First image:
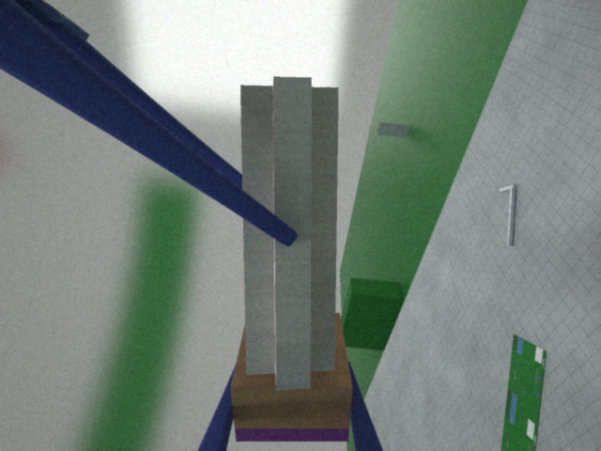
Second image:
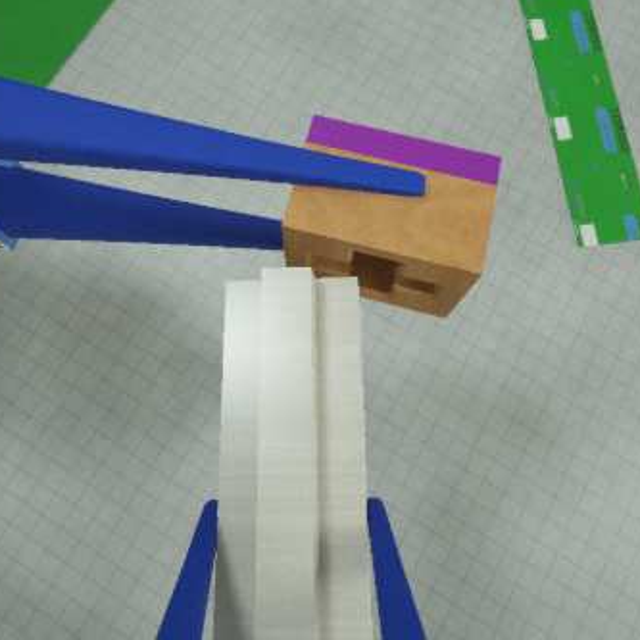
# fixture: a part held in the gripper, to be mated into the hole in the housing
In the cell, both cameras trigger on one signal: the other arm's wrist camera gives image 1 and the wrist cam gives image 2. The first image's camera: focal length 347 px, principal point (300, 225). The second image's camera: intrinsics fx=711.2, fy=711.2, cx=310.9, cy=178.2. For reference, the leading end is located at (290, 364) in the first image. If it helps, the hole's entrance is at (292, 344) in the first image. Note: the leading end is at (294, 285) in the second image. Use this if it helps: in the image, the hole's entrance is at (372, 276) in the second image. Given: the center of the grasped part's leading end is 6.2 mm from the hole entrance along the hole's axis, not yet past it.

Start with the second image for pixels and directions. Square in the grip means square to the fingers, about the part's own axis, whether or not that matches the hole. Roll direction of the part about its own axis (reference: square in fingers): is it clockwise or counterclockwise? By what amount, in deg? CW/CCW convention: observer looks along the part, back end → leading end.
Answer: Counterclockwise, 6°
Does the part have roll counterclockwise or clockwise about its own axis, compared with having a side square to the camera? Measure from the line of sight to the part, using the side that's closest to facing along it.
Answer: Counterclockwise
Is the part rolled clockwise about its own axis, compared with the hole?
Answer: No
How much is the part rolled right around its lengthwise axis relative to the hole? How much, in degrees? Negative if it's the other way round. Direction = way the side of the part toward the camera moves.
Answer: -6
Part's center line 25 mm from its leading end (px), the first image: (289, 291)
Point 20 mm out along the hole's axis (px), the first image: (292, 300)
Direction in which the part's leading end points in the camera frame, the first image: [0.00, 0.99, 0.13]
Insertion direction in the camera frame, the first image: [0.00, 0.93, 0.38]
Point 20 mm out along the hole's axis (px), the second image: (351, 366)
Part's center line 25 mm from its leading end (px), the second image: (294, 403)
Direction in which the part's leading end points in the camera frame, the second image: [-0.01, -0.92, 0.39]
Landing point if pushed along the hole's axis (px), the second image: (301, 258)
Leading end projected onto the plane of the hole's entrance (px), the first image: (290, 378)
